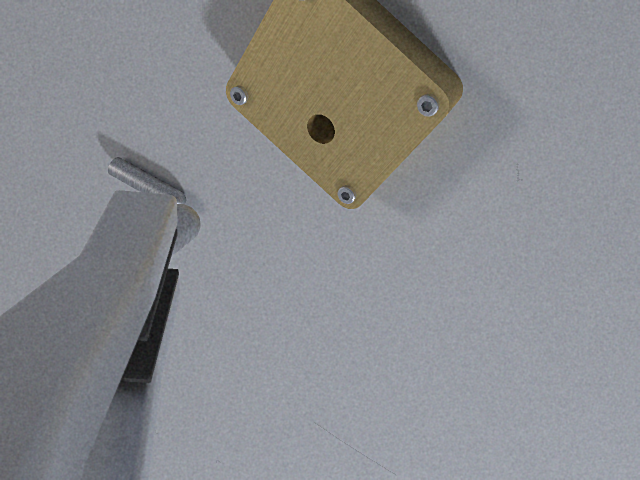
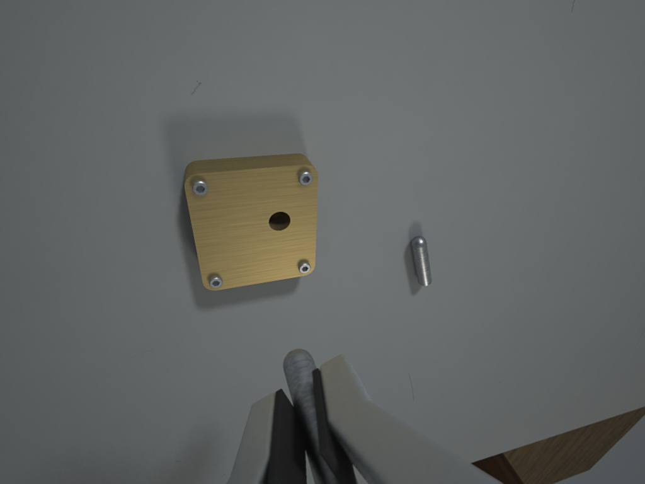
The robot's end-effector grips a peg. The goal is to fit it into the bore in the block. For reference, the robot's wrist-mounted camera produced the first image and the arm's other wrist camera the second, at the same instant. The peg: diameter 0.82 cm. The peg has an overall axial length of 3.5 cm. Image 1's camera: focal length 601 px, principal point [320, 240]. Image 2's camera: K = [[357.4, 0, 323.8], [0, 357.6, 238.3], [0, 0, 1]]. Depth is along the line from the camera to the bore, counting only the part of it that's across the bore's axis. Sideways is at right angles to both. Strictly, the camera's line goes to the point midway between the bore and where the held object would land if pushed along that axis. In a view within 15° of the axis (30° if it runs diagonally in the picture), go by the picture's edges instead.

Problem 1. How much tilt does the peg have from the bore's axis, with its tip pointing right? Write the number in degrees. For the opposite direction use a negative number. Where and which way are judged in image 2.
-1
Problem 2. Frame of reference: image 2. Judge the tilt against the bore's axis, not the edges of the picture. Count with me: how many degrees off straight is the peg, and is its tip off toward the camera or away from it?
3 degrees, toward the camera.
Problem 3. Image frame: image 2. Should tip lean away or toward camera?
away
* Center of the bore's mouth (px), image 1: [320, 129]
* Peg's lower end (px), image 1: [192, 215]
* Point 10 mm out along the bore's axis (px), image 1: [305, 142]
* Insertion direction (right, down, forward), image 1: [0.45, -0.51, 0.73]
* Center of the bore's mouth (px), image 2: [279, 221]
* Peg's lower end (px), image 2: [294, 352]
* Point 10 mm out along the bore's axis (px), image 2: [284, 233]
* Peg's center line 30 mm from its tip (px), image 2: [332, 469]
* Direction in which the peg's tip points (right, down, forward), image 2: [-0.32, -0.57, 0.76]
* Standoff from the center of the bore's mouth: 67.2 mm
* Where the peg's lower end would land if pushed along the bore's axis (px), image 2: [256, 226]
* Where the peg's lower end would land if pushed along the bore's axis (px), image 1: [334, 104]
